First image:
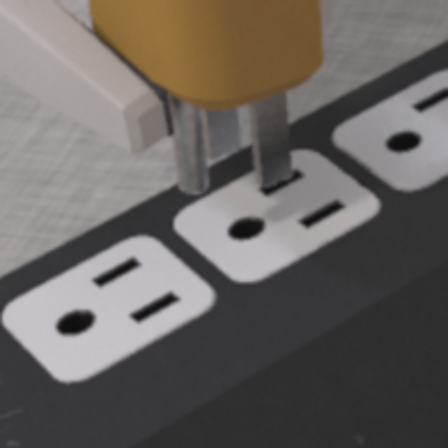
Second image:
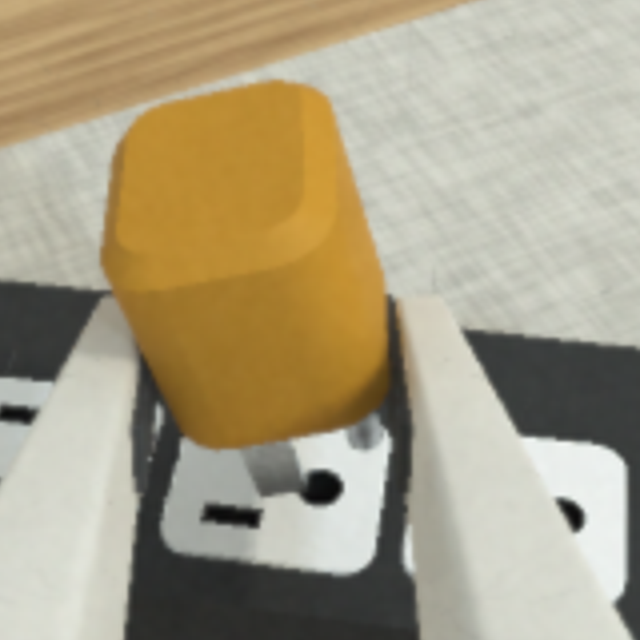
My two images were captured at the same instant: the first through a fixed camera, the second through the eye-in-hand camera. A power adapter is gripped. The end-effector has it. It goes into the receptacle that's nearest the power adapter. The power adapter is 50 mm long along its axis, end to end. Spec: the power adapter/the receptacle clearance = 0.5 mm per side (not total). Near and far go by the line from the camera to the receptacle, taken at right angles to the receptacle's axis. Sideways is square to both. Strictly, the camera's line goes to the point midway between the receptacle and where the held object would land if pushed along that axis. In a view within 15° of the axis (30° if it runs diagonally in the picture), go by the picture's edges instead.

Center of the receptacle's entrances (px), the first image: [276, 212]
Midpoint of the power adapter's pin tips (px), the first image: [223, 177]
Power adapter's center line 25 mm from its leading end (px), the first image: [206, 21]
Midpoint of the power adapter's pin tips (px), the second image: [322, 446]
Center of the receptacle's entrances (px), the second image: [277, 482]
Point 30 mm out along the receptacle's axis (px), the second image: [272, 334]
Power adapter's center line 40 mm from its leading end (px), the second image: [237, 227]
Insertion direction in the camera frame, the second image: [0.02, 0.68, 0.73]
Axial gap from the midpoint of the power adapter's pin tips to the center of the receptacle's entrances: 9.9 mm
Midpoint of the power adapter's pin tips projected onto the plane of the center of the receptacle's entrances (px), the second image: [322, 491]
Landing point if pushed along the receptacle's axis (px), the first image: [242, 227]
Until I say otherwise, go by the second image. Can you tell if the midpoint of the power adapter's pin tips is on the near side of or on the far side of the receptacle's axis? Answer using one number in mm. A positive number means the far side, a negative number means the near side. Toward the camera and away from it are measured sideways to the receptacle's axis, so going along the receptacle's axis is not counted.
-1.7
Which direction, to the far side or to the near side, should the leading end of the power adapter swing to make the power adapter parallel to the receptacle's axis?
Far side
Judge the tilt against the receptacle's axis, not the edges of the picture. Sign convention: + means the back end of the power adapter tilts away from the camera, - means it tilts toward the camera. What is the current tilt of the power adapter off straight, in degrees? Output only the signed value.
+2
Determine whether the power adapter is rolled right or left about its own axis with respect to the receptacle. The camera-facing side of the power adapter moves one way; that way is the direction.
Right
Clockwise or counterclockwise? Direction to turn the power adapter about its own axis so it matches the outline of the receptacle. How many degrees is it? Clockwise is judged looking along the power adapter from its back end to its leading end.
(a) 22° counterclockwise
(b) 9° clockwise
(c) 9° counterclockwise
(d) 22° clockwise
b
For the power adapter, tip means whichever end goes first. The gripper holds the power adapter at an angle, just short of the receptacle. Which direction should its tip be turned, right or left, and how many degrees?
Left, 14 degrees
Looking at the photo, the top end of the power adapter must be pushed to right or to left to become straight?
right
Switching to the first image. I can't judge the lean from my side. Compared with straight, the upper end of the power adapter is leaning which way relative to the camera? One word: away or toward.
away
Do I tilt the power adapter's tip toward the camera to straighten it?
No.
